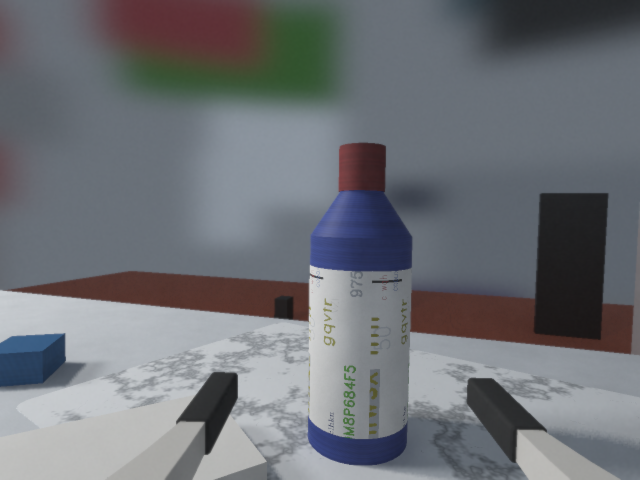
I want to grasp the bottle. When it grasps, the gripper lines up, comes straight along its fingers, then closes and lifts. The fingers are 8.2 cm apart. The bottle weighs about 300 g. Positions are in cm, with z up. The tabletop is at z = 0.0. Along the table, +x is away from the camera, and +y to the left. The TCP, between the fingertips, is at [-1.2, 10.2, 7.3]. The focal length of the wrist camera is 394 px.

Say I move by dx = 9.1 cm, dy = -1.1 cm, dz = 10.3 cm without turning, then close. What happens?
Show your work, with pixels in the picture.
Open fingertips: [291, 146] and [433, 148]
Their height above the table: 17.6 cm
Way in: clear.
The fingers overlap it by 0.5 cm from their tips.
They meet a corner or a slope.
That's too steep for friction to hold.
Answer: It slips out as the fingers close.
